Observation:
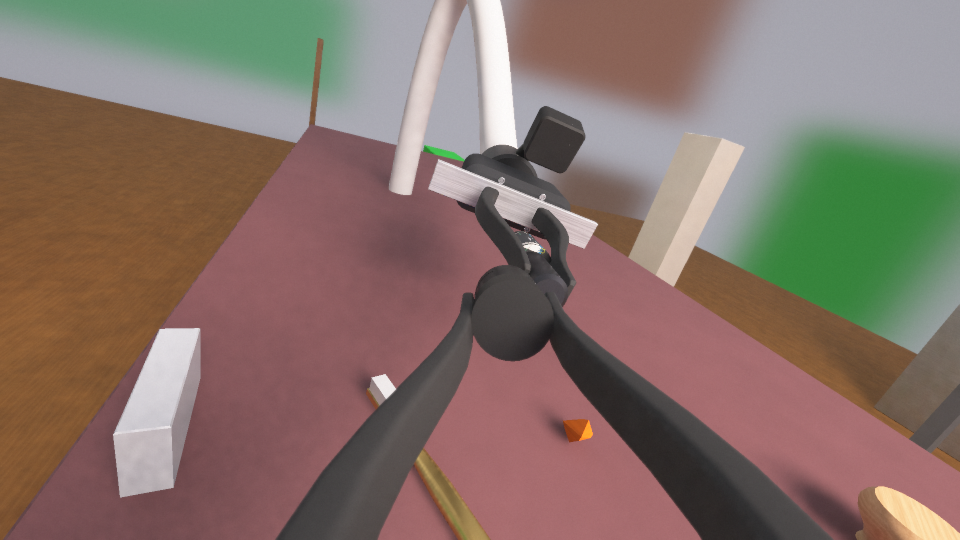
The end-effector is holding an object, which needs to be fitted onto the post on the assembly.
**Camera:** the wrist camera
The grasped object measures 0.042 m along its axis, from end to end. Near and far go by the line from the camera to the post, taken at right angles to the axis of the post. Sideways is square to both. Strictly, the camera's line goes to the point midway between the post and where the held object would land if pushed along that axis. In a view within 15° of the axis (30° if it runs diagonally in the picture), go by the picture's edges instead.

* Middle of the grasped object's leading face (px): (505,295)
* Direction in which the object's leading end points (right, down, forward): [0.01, -0.10, 0.99]
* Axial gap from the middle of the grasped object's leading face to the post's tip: 5 mm
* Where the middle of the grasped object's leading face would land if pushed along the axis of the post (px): (505,291)
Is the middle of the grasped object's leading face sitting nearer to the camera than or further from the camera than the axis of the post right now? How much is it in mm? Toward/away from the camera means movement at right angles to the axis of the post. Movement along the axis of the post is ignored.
8 mm nearer
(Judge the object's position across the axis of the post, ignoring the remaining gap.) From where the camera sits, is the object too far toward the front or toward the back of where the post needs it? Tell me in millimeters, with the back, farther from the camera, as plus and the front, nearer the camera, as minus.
-8 mm
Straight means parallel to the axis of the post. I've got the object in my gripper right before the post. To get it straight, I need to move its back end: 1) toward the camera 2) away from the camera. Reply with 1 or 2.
2
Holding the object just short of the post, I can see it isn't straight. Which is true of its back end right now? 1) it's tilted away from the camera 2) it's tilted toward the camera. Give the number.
2
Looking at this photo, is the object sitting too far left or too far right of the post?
It's sitting too far left.
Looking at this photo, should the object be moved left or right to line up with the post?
It should be moved right.
